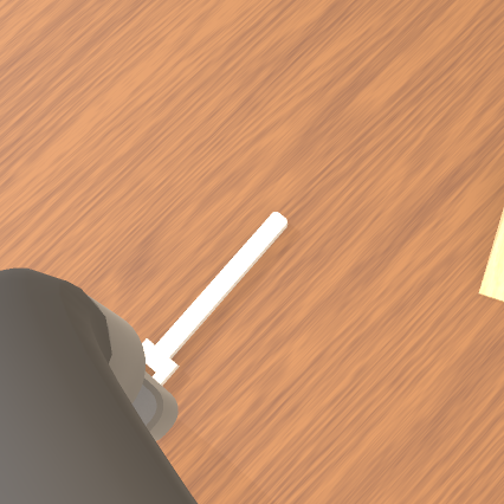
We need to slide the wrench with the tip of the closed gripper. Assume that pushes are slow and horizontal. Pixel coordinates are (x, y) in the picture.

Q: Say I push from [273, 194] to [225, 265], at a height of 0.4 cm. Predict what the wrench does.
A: It slides along with almost no turn.
